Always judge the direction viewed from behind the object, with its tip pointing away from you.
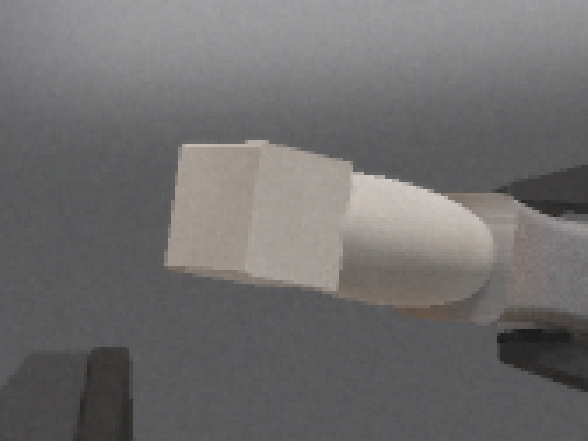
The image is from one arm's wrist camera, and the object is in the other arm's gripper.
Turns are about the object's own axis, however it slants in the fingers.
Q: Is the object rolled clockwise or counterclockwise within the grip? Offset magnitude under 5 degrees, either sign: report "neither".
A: Counterclockwise
